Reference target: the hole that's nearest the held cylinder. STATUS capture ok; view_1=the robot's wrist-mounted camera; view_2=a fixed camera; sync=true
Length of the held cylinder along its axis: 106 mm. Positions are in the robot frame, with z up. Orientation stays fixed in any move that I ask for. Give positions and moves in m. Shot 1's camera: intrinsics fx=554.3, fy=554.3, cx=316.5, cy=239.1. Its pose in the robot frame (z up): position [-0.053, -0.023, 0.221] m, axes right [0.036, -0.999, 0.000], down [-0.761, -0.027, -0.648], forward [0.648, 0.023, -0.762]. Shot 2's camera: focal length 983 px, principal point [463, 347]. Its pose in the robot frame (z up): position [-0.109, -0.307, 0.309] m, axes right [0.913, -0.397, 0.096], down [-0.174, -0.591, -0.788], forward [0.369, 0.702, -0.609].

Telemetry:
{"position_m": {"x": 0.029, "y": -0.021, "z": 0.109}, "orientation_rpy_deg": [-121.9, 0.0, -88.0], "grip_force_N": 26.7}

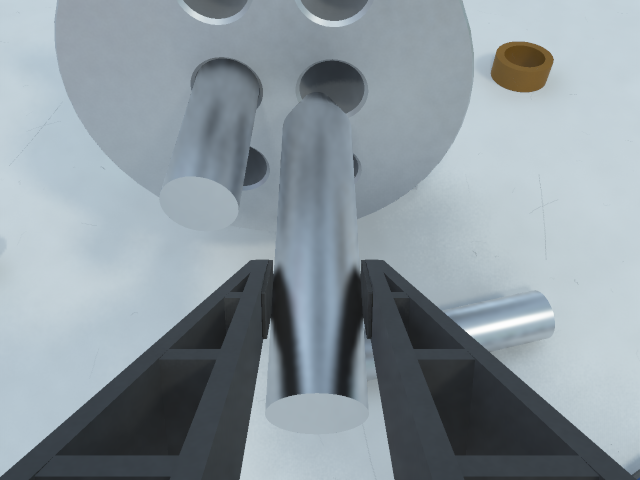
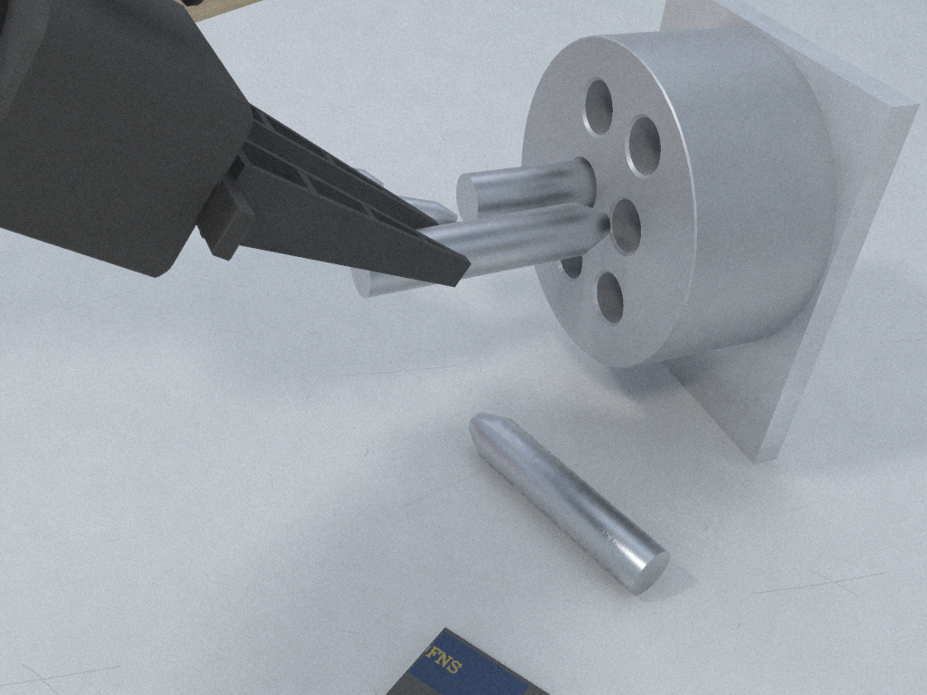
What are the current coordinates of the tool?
{"x": 0.029, "y": -0.021, "z": 0.109}
